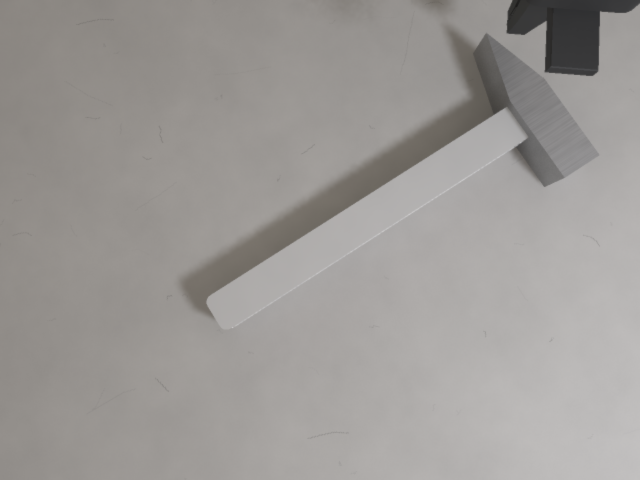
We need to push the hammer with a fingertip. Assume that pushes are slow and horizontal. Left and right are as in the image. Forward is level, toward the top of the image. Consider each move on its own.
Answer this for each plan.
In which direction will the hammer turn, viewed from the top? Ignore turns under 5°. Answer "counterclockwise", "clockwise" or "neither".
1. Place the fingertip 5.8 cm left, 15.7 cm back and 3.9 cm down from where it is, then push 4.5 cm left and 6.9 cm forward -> clockwise
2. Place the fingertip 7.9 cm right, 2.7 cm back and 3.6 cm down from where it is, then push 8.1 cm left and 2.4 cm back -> counterclockwise
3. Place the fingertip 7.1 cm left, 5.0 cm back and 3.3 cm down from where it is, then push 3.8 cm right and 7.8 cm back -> counterclockwise
